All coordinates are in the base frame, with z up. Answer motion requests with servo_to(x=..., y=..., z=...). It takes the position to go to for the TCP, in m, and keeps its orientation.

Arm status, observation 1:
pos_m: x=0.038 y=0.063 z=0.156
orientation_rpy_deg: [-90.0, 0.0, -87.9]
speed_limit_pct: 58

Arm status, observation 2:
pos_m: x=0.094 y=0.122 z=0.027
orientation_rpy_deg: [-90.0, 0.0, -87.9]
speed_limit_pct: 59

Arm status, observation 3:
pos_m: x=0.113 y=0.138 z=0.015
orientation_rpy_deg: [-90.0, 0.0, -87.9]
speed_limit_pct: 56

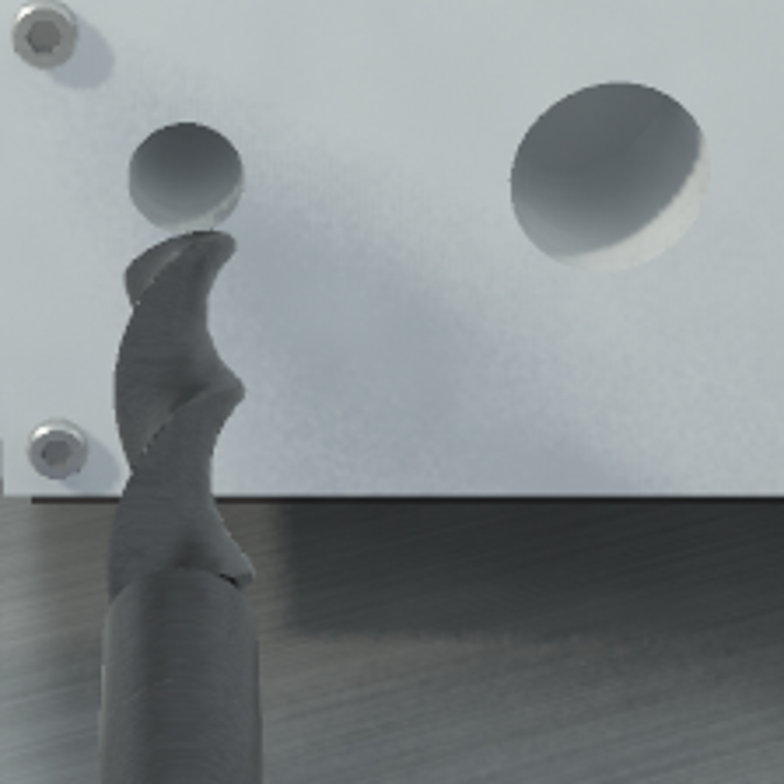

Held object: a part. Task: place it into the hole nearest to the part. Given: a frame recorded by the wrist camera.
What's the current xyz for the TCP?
x=0.113 y=0.138 z=0.015
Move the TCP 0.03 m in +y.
servo_to(x=0.113, y=0.168, z=0.015)
